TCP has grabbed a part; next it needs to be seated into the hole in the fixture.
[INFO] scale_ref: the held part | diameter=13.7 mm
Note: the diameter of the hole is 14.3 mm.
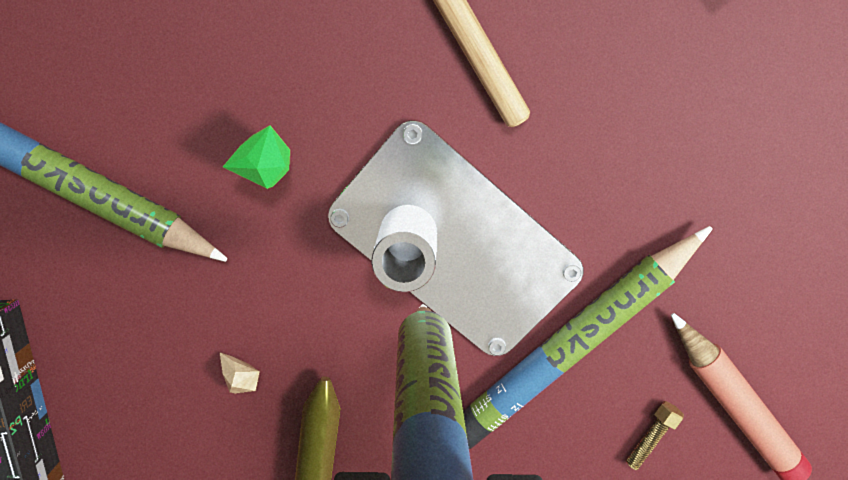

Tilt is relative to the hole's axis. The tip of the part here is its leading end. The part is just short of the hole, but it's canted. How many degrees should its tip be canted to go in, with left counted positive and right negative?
-2°

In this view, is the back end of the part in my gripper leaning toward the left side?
No

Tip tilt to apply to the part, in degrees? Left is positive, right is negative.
-2°

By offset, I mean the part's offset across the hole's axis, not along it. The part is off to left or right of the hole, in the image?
Right

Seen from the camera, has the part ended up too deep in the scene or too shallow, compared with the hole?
Too deep

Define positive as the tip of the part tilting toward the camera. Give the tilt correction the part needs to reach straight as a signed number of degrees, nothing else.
4

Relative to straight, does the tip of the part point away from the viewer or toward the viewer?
away

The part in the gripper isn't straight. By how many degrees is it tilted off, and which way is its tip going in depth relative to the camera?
4°, tip away from the camera
